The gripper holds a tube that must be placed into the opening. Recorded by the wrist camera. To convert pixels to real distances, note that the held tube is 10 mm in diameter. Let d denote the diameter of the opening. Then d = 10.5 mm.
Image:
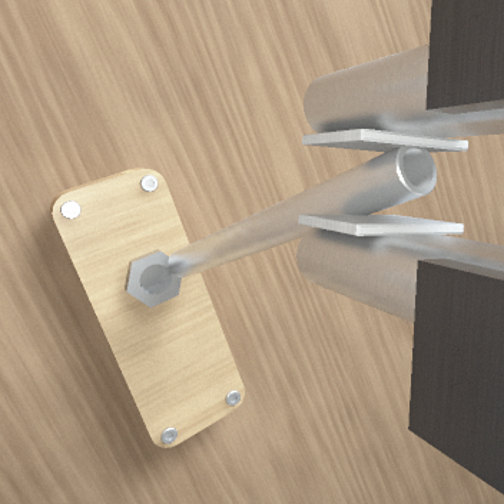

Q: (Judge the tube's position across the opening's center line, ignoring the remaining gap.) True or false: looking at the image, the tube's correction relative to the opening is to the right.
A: False

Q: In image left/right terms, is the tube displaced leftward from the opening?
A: No

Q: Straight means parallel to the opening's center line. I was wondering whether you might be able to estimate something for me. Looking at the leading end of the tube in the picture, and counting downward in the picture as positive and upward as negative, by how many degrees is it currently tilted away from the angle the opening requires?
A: +16°

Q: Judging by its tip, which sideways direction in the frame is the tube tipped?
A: Left

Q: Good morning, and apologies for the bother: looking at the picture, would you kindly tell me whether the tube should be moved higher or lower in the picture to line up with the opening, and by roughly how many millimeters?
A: Lower, by 4.9 mm
